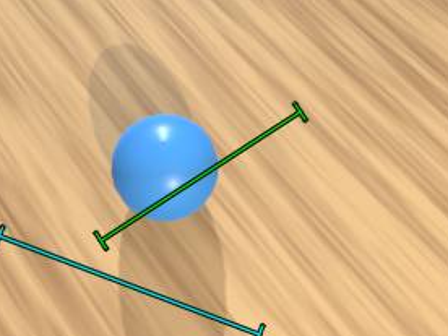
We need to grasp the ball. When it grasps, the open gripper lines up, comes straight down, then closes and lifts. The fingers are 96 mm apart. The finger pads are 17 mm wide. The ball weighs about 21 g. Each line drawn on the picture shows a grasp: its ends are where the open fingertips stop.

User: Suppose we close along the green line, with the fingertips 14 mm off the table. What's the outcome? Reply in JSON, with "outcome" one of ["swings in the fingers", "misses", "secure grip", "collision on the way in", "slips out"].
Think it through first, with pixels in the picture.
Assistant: Open fingertips: (101, 240) and (300, 112)
Way in: clear.
The fingers overlap it by 27 mm from their tips.
Width at the pads: 39 mm
Once gripped, the pads press on it head-on.
Weight: about 21 g
Center of mass: (164, 167), 9 mm horizontally from the middle of where it's gripped
The pads can hold that.
Answer: {"outcome": "secure grip"}
